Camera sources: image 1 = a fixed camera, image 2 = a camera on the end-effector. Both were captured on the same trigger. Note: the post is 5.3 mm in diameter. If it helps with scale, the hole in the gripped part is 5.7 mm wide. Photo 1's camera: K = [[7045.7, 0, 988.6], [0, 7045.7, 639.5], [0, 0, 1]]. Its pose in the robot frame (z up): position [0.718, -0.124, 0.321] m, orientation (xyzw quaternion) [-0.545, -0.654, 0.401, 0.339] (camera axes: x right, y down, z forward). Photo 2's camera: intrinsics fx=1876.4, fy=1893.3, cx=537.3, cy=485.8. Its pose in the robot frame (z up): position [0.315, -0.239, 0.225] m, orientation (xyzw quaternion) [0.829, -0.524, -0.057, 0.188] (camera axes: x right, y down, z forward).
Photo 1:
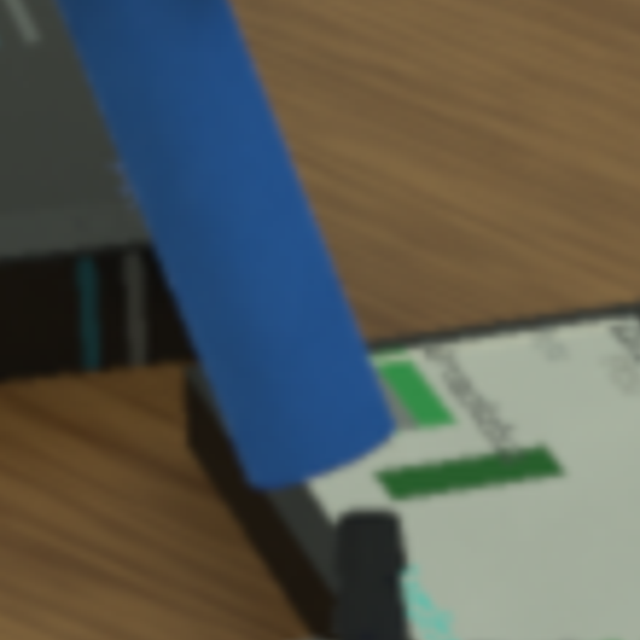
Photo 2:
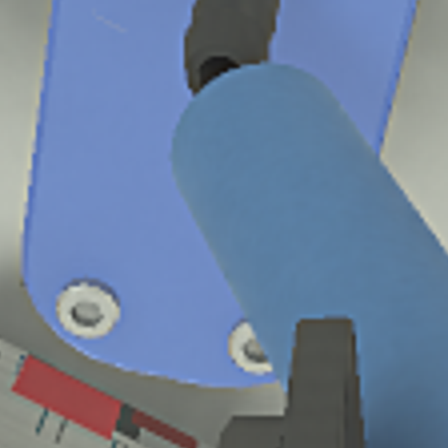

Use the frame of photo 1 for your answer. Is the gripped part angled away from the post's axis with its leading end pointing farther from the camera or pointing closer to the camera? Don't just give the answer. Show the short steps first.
If it were straight, the gripped part would be seen about 80° from end-on
It's seen about 77° from end-on
Its rear end leans 80 - 77 = 3° closer to the camera, so its leading end points farther from the camera
Final answer: Farther
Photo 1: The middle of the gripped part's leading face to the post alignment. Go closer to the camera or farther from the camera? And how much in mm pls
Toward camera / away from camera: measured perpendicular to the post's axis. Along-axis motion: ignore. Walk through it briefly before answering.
Photo 1: leading end at (324, 457), post at (369, 514)
Photo 2: leading end at (259, 147), post at (220, 76)
Let g be the gap along the axis, d the offset away from photo 1's camera, and s the offset to the right in photo 1
s ≈ -3.0 mm
In photo 1 it looks 4.0 mm out along the axis: 0.98 g + 0.18 d = 4.0
In photo 2 it looks 3.4 mm out along the axis: 0.43 g + 0.9 d + 0.1 s = 3.4
Solving: g = 3.6 mm, d = 2.4 mm
Final answer: Closer, 2.4 mm
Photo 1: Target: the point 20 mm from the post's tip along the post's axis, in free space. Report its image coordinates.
(363, 226)
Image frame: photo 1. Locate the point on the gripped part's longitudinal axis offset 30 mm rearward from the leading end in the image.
(164, 56)
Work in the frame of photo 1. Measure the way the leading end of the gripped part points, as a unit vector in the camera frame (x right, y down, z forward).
[0.34, 0.90, 0.28]
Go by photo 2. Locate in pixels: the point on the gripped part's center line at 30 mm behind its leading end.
(428, 420)
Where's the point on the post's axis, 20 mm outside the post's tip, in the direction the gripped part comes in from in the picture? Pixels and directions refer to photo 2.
(180, 242)
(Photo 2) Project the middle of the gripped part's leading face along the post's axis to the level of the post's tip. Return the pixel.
(265, 120)
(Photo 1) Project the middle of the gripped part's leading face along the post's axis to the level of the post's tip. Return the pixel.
(325, 509)
